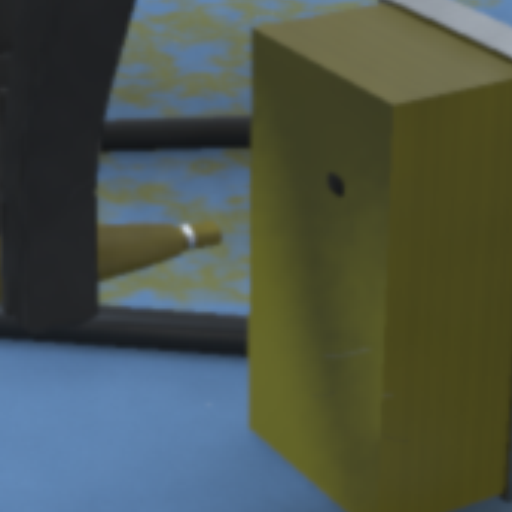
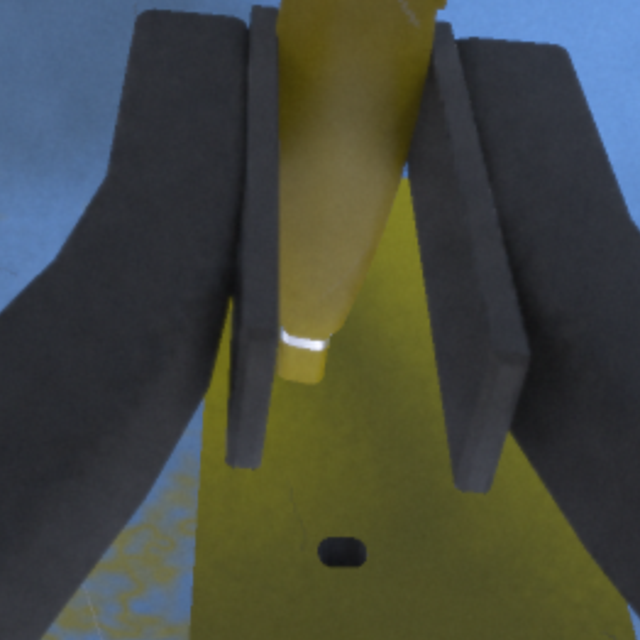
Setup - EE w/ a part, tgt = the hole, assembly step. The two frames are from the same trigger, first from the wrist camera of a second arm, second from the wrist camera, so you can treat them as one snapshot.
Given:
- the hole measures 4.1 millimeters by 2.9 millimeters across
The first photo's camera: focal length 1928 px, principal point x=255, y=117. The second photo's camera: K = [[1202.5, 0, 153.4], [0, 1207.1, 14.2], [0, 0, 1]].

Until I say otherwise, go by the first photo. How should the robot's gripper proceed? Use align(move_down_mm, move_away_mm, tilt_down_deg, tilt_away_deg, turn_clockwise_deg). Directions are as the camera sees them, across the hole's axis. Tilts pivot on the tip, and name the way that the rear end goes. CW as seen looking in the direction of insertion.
align(-2.4, 2.1, 4, -7, -7)

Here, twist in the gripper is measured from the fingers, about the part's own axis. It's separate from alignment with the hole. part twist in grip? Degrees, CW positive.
+7°

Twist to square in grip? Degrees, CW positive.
-7°
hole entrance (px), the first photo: x=335, y=184
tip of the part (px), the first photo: x=216, y=232
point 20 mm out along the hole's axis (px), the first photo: x=206, y=215
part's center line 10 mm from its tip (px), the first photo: x=143, y=245
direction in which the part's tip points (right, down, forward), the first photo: [0.92, -0.14, 0.37]
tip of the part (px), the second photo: x=299, y=370
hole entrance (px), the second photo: x=342, y=552
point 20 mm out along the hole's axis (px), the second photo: x=339, y=384
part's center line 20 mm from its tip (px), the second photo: x=332, y=162
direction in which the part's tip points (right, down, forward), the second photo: [-0.05, 0.85, 0.52]
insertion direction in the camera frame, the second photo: [0.09, 0.86, 0.51]
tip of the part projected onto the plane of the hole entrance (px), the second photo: x=306, y=539
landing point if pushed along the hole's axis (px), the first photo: x=348, y=200
